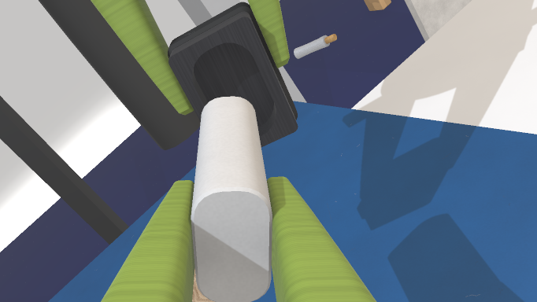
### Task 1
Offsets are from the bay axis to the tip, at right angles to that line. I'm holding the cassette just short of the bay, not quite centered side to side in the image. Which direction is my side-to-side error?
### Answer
Leftward.
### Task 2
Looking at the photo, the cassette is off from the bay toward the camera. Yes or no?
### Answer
No
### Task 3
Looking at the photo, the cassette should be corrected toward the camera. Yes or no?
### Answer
Yes
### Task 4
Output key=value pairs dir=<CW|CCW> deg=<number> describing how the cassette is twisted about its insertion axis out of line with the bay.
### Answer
dir=CW deg=24
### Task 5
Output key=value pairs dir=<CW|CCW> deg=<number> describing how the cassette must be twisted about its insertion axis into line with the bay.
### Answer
dir=CCW deg=24
